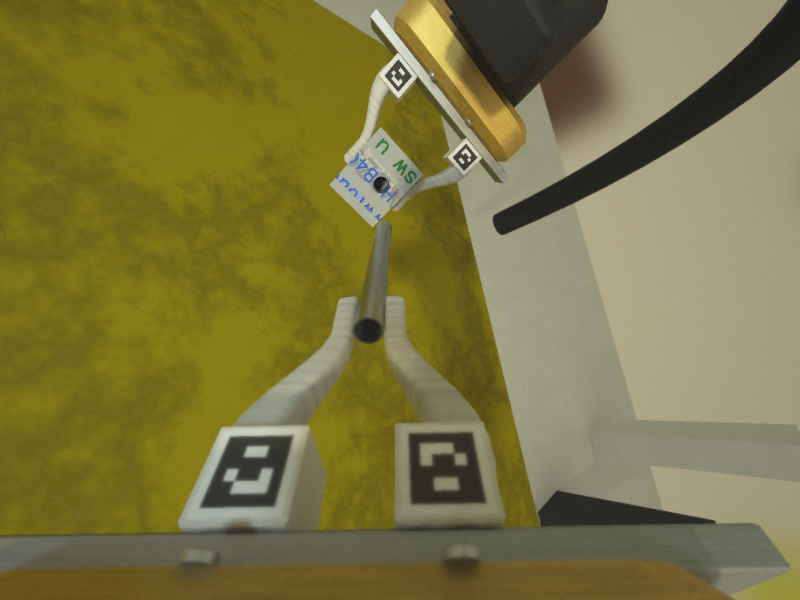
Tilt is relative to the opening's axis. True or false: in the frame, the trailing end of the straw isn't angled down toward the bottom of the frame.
False
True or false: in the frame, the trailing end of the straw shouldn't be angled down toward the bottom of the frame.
True
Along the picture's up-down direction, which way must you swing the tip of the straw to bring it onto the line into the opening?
Downward
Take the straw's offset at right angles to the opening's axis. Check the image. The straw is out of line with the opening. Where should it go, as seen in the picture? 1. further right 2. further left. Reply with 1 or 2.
2
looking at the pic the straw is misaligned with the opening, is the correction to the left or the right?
to the left
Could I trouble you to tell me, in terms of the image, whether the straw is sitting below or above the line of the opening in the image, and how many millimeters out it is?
Below, 24 mm
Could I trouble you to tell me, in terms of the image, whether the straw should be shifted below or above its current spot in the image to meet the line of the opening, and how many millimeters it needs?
Above, 24 mm
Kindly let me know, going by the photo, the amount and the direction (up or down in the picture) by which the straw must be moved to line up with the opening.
Up, 24 mm
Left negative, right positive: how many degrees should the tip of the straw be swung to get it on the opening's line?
-3.4°
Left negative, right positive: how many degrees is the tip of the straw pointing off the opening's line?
3.4°
